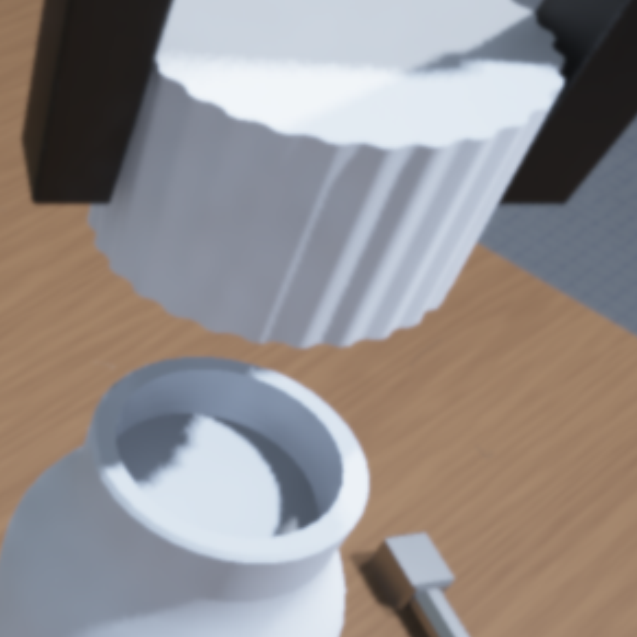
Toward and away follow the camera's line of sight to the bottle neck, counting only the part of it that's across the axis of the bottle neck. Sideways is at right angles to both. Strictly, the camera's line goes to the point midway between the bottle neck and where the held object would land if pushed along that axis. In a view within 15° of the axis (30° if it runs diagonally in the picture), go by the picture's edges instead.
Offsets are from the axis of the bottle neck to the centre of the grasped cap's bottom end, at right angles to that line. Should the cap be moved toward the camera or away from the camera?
toward the camera

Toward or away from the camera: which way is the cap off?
Away from the camera

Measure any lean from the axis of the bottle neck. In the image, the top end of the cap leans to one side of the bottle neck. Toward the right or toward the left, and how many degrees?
Toward the left, 2°

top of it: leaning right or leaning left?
left

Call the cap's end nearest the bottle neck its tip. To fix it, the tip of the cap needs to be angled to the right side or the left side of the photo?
It needs to be angled to the left side.

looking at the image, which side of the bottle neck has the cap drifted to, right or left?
left

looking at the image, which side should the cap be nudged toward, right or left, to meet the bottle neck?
right

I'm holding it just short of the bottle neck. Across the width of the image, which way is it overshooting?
To the left.
